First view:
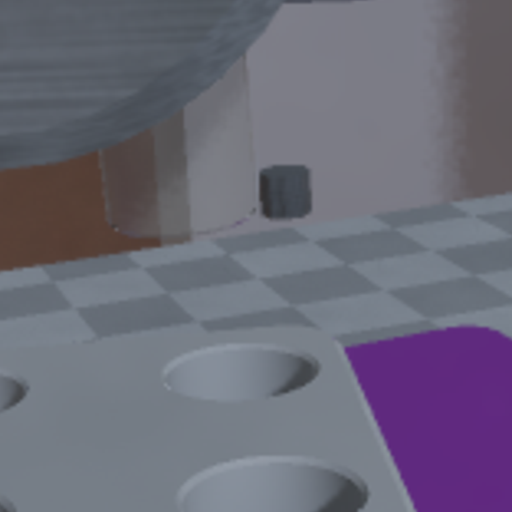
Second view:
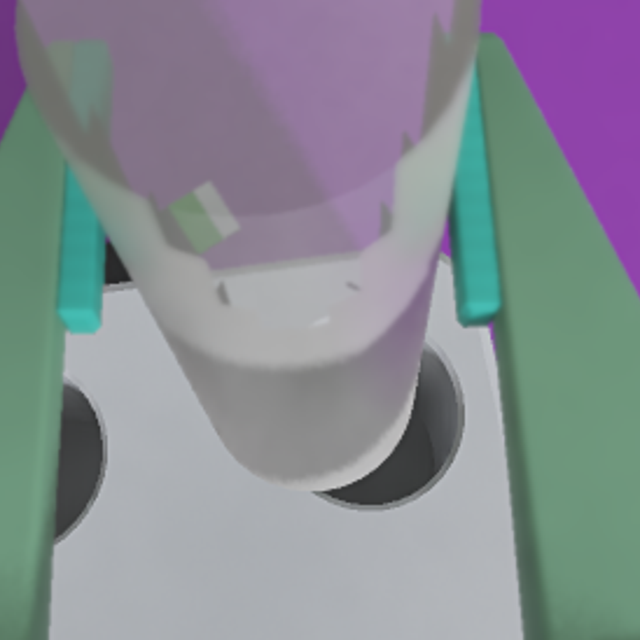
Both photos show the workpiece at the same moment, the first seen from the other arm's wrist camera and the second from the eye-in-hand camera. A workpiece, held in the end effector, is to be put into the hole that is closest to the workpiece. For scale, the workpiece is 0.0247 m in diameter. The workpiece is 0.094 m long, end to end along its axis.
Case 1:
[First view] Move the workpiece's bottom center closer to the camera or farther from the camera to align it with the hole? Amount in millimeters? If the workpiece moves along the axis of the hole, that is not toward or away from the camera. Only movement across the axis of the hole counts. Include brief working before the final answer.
Bottom at (183, 218), hole at (240, 370)
Gap along the axis ≈ 27.7 mm
Pushed straight in, it lands at (194, 377)
Its miss has a component of 4.4 px closer to the camera
Scale that way ≈ 2.13 px/mm
Offset = 4.4 / 2.13 = 2.1 mm
Answer: 2.1 mm farther
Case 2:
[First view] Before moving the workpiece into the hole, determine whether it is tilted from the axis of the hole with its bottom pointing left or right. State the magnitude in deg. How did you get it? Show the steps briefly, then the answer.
Bottom at (183, 218)
10 mm back along its center line: (177, 158)
If it were straight, that would be at (179, 158)
The difference has a component of 1.8 px left
At about 6.23 px/mm, that's 1.8 / 6.23 = 0.3 mm
Its top leans asin(0.3 / 10) = 2° that way, so its bottom points right
Answer: 2 degrees right
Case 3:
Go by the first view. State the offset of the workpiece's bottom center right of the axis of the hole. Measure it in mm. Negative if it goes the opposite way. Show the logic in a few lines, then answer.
Bottom at (183, 218), hole at (240, 370)
Gap along the axis ≈ 27.7 mm
Pushed straight in, it lands at (194, 377)
Its miss has a component of 46.3 px left
Scale that way ≈ 5.89 px/mm
Offset = 46.3 / 5.89 = 7.9 mm
Answer: -7.9
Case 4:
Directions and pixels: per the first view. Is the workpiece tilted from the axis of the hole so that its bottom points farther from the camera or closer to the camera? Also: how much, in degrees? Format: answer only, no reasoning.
0 degrees
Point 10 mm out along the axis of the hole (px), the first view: (236, 314)
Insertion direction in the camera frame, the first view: [0.07, 0.93, 0.36]
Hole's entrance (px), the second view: (366, 406)
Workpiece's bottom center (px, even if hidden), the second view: (309, 382)
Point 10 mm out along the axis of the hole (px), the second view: (368, 391)
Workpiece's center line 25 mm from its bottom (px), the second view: (300, 328)
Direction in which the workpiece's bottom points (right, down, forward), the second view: [0.08, 0.48, 0.87]
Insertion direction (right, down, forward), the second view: [0.05, 0.49, 0.87]
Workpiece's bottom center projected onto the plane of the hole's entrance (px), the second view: (310, 426)
